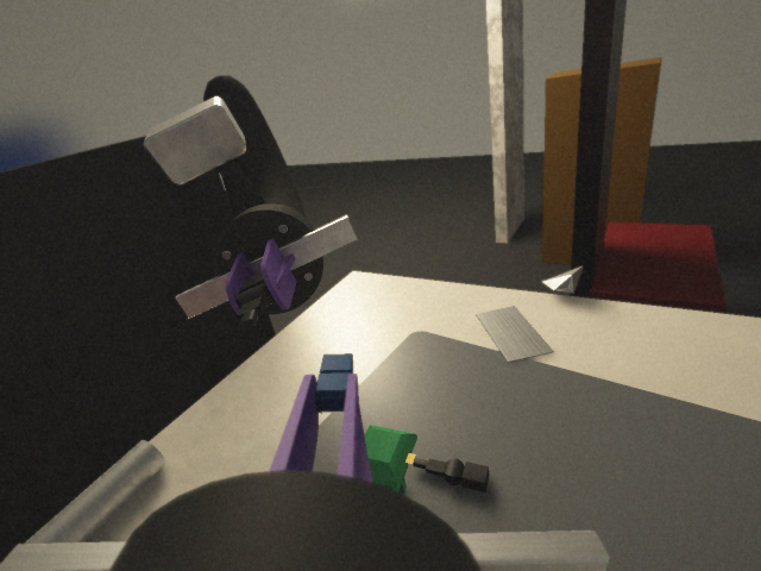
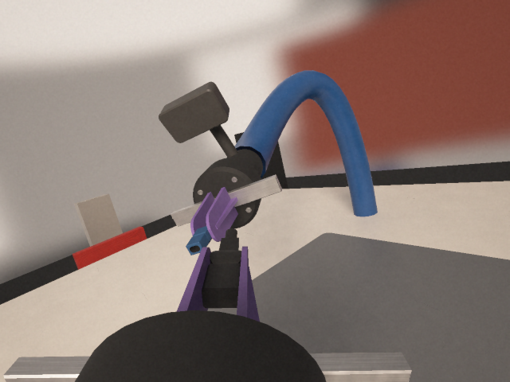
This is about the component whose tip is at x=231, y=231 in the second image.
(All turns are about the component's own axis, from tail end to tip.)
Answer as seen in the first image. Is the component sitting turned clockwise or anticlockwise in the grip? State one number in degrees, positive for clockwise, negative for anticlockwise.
0
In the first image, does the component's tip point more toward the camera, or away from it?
Toward
